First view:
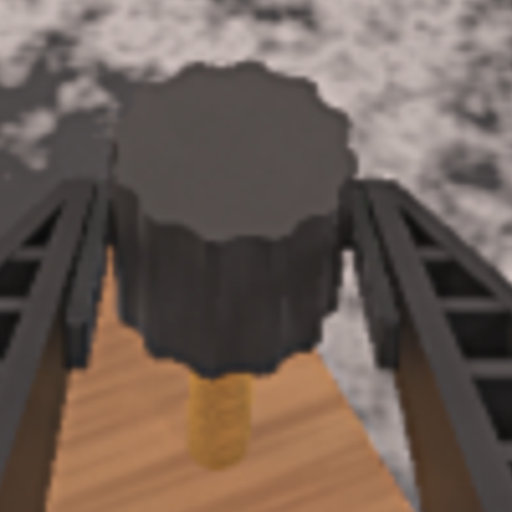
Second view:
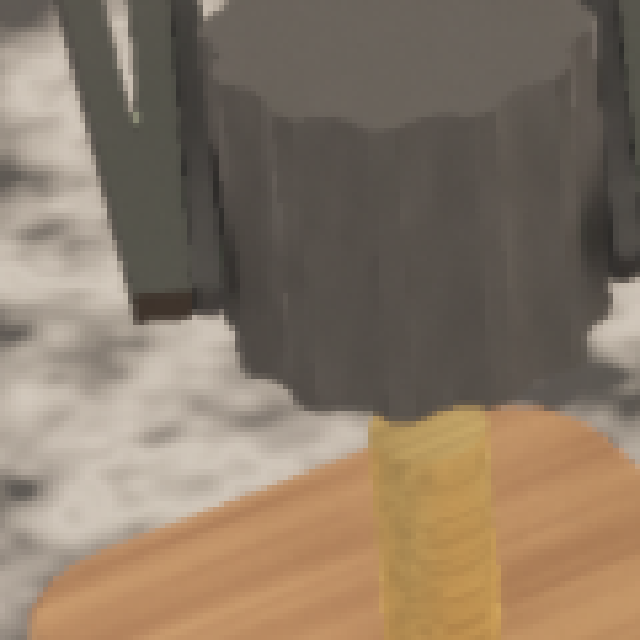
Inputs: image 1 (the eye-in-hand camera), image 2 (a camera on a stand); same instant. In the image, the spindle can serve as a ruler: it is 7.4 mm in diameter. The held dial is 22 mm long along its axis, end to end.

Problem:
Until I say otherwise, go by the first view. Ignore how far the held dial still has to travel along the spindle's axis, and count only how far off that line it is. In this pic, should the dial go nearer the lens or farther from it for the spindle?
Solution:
Farther
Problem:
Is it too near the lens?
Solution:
Yes
